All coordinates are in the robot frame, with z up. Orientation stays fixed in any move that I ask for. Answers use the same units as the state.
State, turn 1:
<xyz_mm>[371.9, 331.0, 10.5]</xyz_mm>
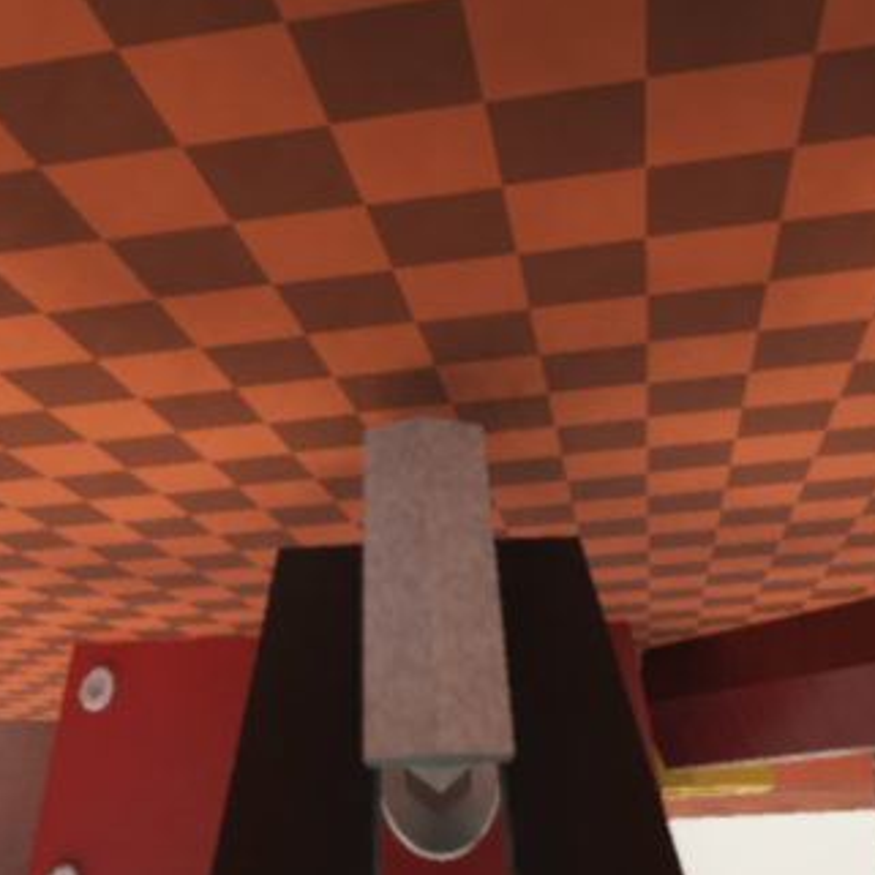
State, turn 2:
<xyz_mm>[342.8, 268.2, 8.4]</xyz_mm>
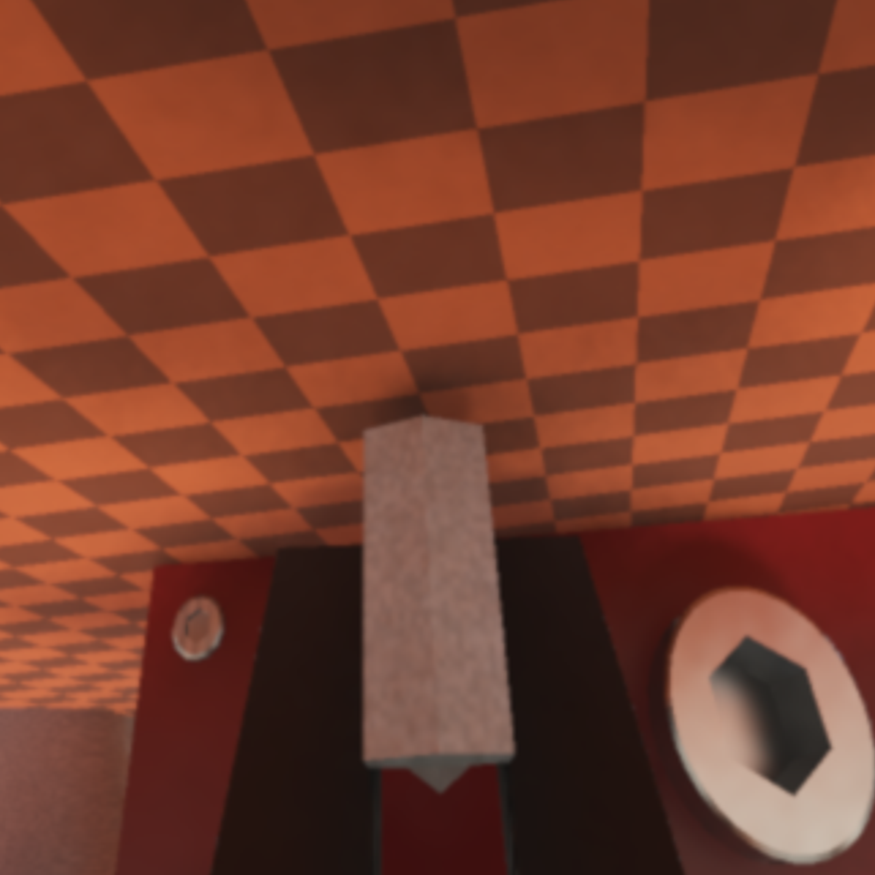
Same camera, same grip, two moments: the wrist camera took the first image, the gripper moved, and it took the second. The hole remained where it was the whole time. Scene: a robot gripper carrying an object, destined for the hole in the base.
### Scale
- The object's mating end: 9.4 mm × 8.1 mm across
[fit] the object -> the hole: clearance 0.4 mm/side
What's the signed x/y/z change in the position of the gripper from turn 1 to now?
[-29.1, -62.8, -2.1]
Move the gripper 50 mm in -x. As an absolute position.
[292.8, 268.2, 8.4]
